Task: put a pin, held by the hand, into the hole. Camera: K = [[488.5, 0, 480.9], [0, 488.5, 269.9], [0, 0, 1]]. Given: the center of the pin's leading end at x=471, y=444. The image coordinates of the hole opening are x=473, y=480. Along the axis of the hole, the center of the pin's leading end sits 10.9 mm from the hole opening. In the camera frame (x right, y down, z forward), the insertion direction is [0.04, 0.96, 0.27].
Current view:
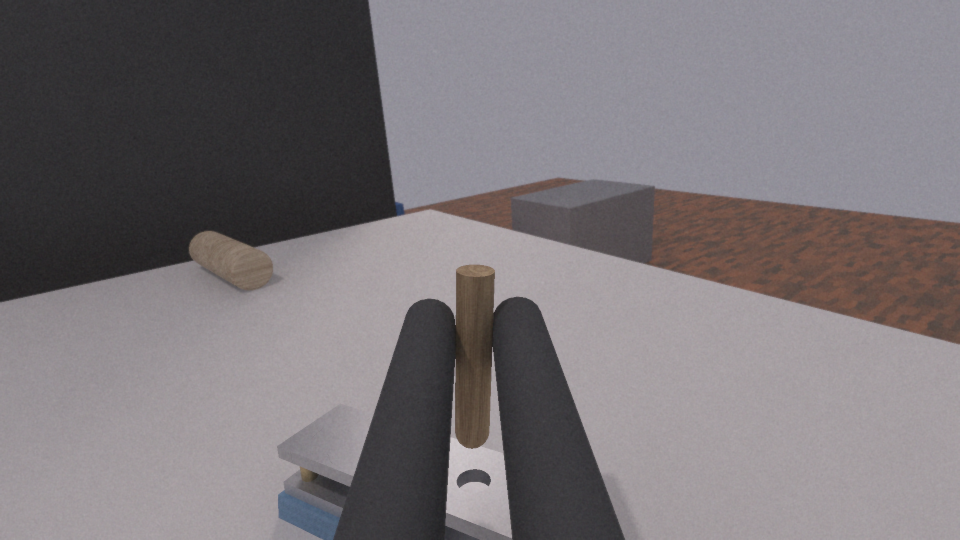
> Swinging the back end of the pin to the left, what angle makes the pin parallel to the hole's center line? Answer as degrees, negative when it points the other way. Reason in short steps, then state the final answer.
Tip at x=471, y=444
30 mm back along its center line: x=474, y=338
If it were straight, that would be at x=466, y=335
The difference has a component of 7.3 px to the right
At about 4.22 px/mm, that's 7.3 / 4.22 = 1.7 mm
Its back end leans asin(1.7 / 30) = 3° that way, so its tip points to the left
Answer: +3

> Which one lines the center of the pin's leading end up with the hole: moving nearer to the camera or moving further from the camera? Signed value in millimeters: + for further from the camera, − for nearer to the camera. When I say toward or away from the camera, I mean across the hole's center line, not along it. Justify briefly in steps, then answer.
Tip at x=471, y=444, hole at x=473, y=480
Gap along the axis ≈ 10.9 mm
Pushed straight in, it lands at x=473, y=480
Its miss has a component of 0.1 px nearer to the camera
Scale that way ≈ 2.62 px/mm
Offset = 0.1 / 2.62 = 0.0 mm
Answer: 0.0

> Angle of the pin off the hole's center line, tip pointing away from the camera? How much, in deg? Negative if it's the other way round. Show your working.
If it were straight, the pin would be seen about 55° from end-on
It's seen about 52° from end-on
Its back end leans 55 - 52 = 3° nearer to the camera, so its tip points further from the camera
Answer: +3
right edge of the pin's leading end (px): x=479, y=444
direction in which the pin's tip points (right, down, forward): [-0.02, 0.95, 0.32]
